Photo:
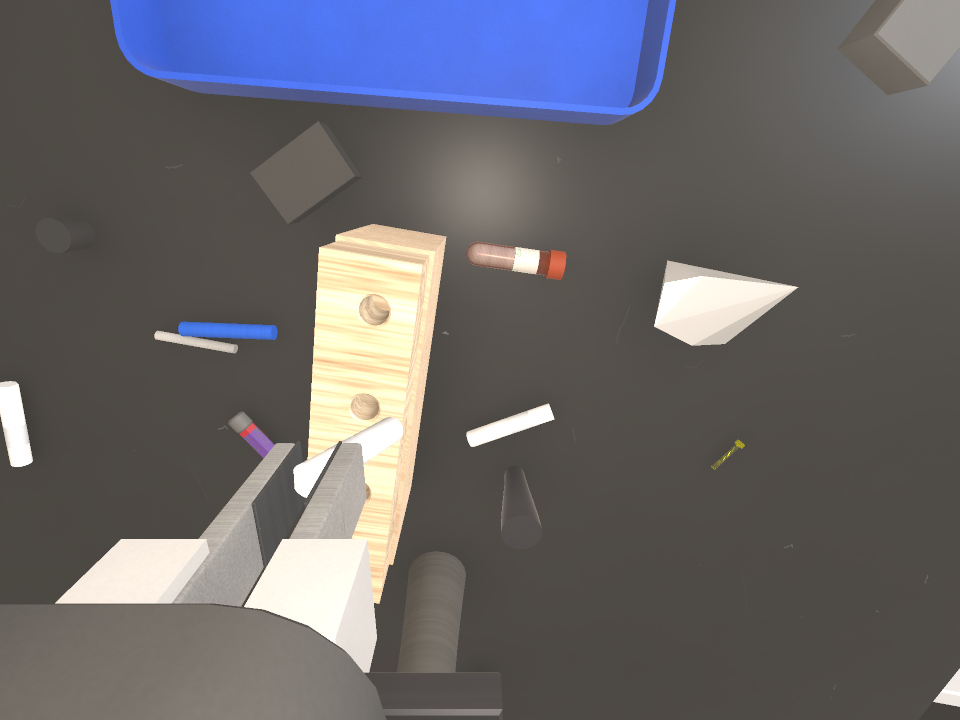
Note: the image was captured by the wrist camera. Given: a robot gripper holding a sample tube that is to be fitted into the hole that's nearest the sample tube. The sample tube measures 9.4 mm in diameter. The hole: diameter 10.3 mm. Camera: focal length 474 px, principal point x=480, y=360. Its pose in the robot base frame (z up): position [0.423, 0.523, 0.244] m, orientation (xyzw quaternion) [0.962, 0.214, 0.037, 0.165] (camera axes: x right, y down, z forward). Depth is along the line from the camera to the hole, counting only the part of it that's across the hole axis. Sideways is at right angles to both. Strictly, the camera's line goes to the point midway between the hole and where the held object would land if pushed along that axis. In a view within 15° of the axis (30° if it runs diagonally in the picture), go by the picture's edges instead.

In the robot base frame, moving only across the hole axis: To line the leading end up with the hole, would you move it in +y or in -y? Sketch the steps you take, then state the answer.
Move right ≈ -12.2 mm, along [1.00, -0.01, 0.00]
Move away from the camera ≈ -1.5 mm, along [-0.01, -1.00, 0.00]
y: -12.2 × -0.01 + -1.5 × -1.0 = 1.6 mm
Answer: +y

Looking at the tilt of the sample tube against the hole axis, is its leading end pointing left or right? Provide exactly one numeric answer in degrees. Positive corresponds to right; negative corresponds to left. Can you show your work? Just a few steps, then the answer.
Leading end at x=392, y=429
30 mm back along its center line: x=347, y=456
If it were straight, that would be at x=374, y=476
The difference has a component of 33.5 px left
At about 3.39 px/mm, that's 33.5 / 3.39 = 9.9 mm
Its rear end leans asin(9.9 / 30) = 19° that way, so its leading end points right
Answer: 19

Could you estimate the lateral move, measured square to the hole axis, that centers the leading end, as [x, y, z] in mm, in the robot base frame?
[-12.1, 1.5, 0.0]

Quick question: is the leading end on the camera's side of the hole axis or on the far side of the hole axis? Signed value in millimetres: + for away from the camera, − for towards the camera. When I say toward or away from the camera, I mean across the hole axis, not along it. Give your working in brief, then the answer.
Leading end at x=392, y=429, hole at x=364, y=408
Gap along the axis ≈ 3.6 mm
Pushed straight in, it lands at x=394, y=424
Its miss has a component of 3.6 px away from the camera
Scale that way ≈ 2.46 px/mm
Offset = 3.6 / 2.46 = 1.5 mm
Answer: 1.5

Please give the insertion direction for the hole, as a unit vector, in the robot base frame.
[0.00, 0.00, -1.00]

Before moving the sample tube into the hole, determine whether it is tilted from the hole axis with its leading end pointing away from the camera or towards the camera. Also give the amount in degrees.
away, 3°

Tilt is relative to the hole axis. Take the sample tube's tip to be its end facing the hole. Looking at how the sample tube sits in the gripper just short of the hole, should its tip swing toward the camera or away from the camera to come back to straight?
Its tip should swing 3° toward the camera.
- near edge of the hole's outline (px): x=369, y=396
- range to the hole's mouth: 17.7 cm
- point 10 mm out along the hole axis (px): x=357, y=420
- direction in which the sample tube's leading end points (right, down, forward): [0.27, -0.13, 0.95]
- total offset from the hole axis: 12.2 mm
